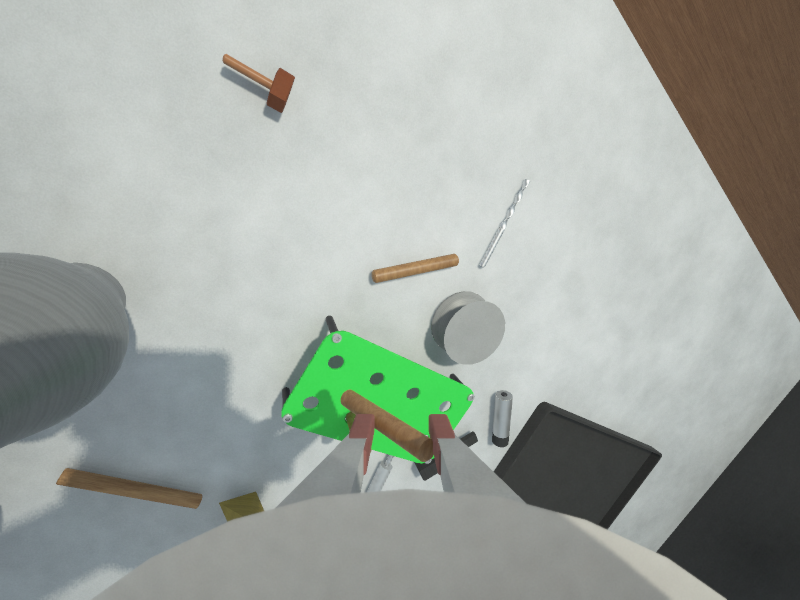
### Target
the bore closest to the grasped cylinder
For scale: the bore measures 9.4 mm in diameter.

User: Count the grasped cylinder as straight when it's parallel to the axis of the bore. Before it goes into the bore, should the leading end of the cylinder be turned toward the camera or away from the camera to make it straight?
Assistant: toward
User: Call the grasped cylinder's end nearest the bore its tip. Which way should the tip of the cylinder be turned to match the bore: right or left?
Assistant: Right
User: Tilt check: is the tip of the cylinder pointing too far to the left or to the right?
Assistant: left
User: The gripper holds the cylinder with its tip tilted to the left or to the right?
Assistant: The tip is tilted to the left.
